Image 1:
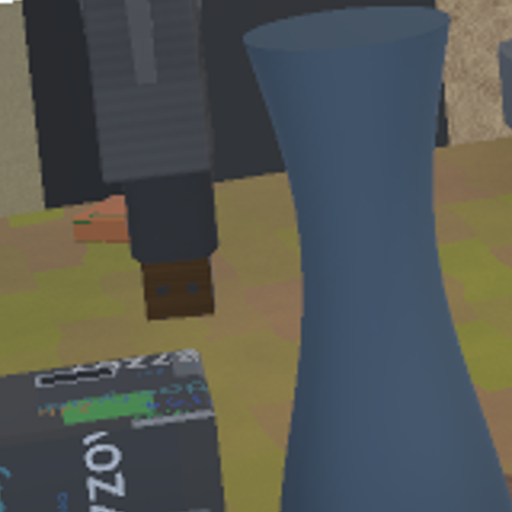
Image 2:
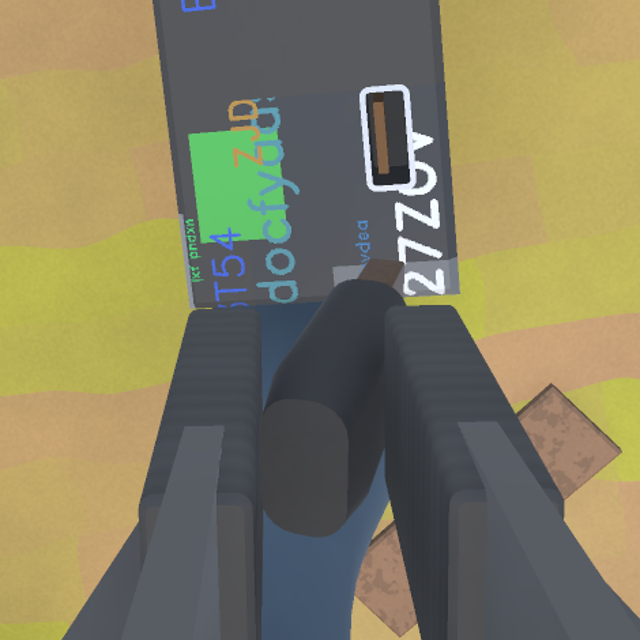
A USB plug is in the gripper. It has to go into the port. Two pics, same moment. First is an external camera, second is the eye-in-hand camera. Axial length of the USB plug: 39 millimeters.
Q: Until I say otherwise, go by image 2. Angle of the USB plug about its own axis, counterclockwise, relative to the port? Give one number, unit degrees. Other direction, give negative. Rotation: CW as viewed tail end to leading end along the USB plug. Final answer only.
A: -6
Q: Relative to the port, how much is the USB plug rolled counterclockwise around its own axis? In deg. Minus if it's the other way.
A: -6
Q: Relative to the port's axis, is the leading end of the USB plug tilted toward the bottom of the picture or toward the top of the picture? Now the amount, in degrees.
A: 1° up
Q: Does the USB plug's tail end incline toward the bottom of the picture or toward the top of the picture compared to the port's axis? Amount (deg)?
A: 1° down
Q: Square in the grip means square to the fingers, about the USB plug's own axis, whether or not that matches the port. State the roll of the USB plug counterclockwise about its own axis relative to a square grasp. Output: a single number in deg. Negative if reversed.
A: -1
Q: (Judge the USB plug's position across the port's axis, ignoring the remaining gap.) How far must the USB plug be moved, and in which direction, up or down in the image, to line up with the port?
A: 19.5 mm up
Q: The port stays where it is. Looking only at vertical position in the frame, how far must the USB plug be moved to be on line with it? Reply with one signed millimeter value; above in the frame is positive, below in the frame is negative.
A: +19.5 mm
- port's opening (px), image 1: [75, 376]
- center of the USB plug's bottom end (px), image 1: [181, 312]
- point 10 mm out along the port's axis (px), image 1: [69, 321]
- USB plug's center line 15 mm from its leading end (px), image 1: [173, 235]
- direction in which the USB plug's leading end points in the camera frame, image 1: [0.06, 0.96, 0.28]
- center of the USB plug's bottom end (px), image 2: [385, 305]
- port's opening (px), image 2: [387, 138]
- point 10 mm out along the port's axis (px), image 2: [388, 152]
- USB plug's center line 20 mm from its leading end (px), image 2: [351, 373]
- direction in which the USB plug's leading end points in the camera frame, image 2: [0.30, -0.18, 0.94]
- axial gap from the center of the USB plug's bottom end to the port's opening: 9.2 mm
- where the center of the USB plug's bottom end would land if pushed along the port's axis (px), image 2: [385, 281]
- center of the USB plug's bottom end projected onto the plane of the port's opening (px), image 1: [186, 363]
